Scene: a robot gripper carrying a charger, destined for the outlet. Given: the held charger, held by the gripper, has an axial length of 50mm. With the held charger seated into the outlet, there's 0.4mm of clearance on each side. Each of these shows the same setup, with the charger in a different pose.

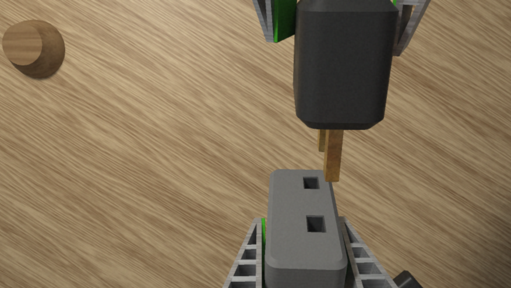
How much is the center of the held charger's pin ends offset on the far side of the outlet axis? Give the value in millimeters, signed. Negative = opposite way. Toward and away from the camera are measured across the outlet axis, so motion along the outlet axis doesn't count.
7.7

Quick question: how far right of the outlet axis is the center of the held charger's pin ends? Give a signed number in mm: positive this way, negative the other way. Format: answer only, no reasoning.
3.2
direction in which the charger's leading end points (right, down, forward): [0.00, 0.91, 0.42]

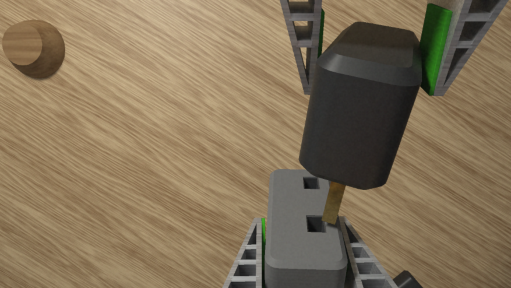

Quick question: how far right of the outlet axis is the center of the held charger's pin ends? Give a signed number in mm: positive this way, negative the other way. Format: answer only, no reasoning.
7.3
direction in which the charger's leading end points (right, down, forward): [-0.10, 0.84, 0.53]

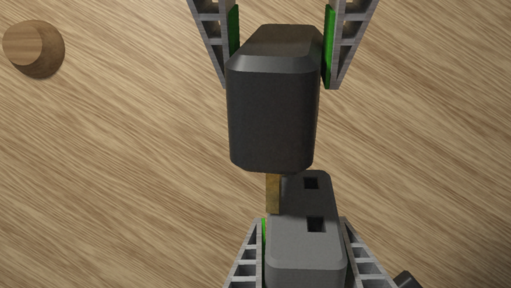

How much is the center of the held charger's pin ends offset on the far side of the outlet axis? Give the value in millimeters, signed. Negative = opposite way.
5.2

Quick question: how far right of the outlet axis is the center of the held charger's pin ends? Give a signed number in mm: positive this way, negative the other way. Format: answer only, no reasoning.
-11.8
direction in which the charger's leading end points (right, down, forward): [0.01, 0.87, 0.50]

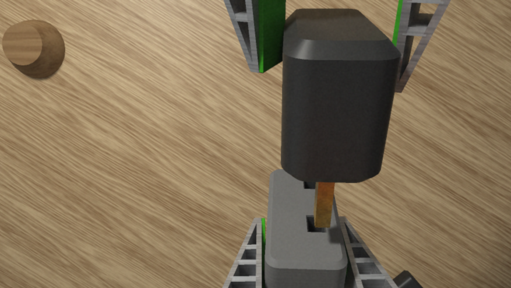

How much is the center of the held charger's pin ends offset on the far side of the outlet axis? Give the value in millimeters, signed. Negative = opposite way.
-7.4

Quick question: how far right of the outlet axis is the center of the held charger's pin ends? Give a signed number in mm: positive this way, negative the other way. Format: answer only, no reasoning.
1.5
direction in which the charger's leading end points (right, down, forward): [0.01, 0.87, 0.50]

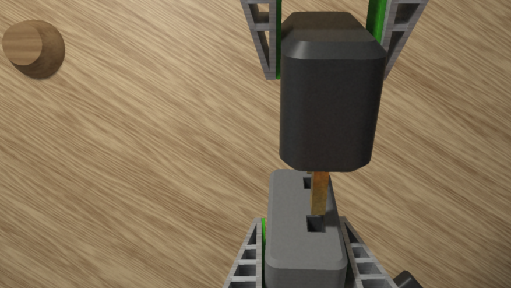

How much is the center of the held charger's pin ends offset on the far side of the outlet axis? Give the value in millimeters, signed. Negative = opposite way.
0.0

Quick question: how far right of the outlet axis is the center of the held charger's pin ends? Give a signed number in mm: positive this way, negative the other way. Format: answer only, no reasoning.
0.0
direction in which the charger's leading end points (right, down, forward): [0.01, 0.87, 0.50]

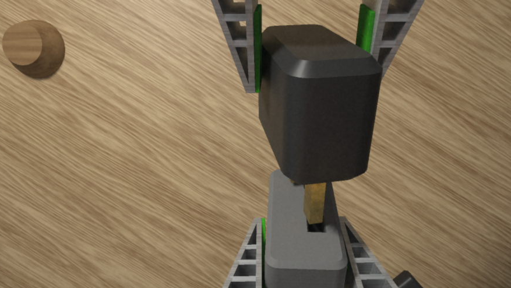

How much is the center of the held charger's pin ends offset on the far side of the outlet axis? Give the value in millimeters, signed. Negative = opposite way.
0.2

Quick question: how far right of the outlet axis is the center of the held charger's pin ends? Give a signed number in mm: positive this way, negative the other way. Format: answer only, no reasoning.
-3.6
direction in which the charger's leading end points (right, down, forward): [0.01, 0.87, 0.50]

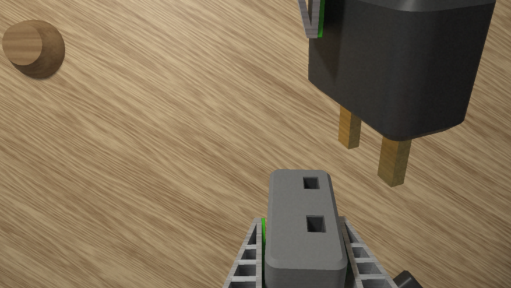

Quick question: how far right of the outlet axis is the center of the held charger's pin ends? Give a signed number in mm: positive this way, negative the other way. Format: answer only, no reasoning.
15.1
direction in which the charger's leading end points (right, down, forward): [0.05, 0.85, 0.53]

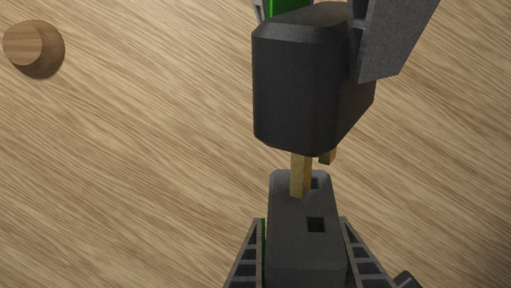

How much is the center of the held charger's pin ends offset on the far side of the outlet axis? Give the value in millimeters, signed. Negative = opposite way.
3.3

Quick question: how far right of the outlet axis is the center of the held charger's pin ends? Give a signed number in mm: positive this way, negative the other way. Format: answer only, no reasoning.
-0.3
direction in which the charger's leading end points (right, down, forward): [0.01, 0.87, 0.50]
